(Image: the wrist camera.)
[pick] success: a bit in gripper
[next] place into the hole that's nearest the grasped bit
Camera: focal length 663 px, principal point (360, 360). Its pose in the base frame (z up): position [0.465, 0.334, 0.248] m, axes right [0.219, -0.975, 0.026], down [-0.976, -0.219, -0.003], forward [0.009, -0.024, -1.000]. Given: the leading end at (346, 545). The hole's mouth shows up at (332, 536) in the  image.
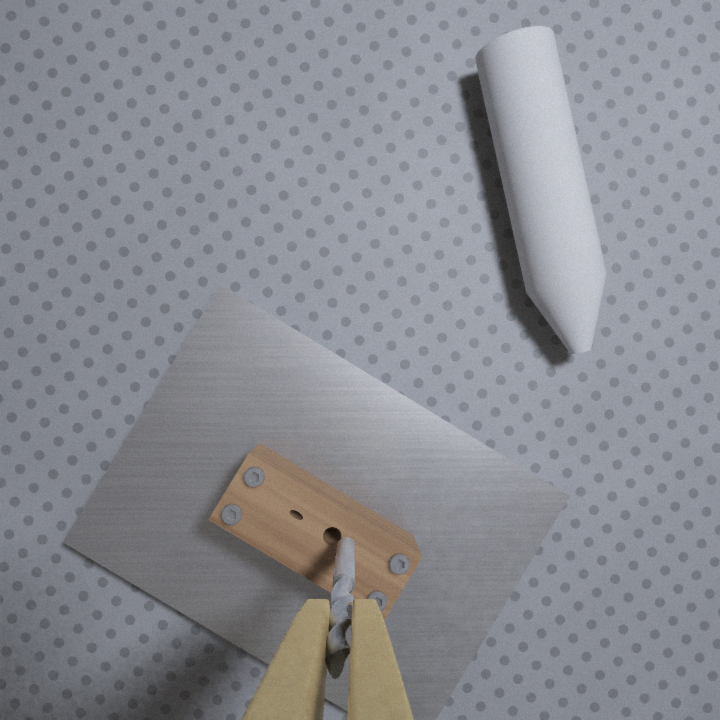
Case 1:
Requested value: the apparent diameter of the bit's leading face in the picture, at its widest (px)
15 px

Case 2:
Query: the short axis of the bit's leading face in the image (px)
15 px

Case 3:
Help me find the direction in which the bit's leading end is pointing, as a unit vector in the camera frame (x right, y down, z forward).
[0.00, 0.00, 1.00]

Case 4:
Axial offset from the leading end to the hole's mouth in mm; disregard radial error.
Unclear from nearly end-on: about 1 to 24 mm. A side view would help.

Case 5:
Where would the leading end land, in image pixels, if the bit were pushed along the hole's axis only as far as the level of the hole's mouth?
(346, 537)

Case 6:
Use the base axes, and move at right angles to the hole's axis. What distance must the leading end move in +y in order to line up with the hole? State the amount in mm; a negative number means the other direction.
+4.5

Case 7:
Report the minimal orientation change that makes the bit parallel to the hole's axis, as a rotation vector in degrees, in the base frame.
[1, 1, 0]

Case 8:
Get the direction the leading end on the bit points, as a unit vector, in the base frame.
[0.01, -0.02, -1.00]

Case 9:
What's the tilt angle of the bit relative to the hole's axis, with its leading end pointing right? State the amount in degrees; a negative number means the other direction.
+1

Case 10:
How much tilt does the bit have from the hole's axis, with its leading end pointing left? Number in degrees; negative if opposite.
-1

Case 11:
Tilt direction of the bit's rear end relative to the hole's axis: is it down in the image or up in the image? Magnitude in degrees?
0°
